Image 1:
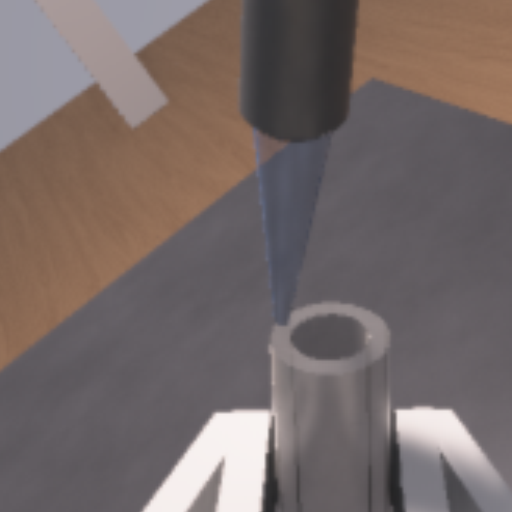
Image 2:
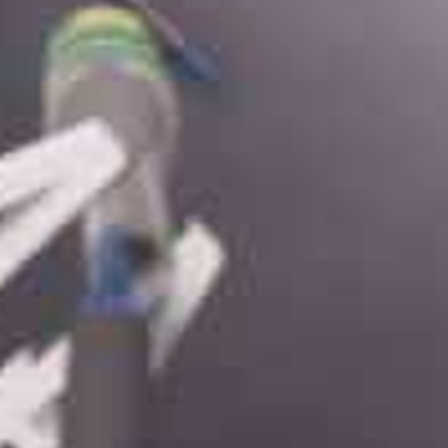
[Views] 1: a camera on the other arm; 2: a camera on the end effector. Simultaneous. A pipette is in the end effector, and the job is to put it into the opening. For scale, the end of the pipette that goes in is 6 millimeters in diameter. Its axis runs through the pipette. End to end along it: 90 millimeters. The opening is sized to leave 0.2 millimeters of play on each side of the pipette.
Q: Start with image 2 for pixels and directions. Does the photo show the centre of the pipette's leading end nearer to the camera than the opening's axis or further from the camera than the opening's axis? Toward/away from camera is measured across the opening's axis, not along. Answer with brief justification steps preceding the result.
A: Image 2: leading end at [115, 230], opening at [131, 261]
Image 1: leading end at [281, 320], opening at [329, 336]
Let g be the gap along the axis, d the offset away from image 2's camera, and s the offset to the right in image 2
s ≈ -1.3 mm
In image 2 it looks -3.4 mm out along the axis: 0.35 g + 0.94 d + 0.01 s = -3.4
In image 1 it looks 1.3 mm out along the axis: 0.82 g - 0.34 d + 0.46 s = 1.3
Solving: g = 0.7 mm, d = -3.9 mm
=> nearer
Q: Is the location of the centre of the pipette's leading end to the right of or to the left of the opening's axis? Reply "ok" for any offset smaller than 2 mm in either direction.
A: ok
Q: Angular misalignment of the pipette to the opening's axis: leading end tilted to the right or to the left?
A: right
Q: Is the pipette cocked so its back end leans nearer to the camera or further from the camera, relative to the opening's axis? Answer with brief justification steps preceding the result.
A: If it were straight, the pipette would be seen about 19° from end-on
It's seen about 30° from end-on
Its back end leans 30 - 19 = 11° further from the camera, so its leading end points nearer to the camera
=> further
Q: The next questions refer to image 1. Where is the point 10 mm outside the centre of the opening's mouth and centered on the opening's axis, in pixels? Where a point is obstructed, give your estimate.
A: [327, 226]
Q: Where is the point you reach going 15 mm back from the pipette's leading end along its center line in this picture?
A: [290, 171]
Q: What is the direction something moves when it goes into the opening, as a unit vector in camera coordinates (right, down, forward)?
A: [0.02, 0.94, 0.33]
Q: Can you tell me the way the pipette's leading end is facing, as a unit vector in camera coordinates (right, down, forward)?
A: [-0.07, 0.87, 0.49]
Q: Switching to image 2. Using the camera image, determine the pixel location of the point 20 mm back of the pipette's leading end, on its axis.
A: [109, 336]
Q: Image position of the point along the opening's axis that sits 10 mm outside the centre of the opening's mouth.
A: [136, 296]
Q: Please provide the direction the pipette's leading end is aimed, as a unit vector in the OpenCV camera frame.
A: [0.05, -0.53, 0.85]
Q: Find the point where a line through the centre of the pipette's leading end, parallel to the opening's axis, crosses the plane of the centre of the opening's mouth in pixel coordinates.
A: [114, 228]
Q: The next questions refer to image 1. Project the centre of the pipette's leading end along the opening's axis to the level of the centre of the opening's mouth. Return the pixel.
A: [282, 328]
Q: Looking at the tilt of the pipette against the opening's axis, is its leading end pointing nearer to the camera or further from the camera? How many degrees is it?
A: 10° further
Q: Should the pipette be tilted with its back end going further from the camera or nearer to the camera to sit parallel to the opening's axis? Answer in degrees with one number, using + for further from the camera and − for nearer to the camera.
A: 10
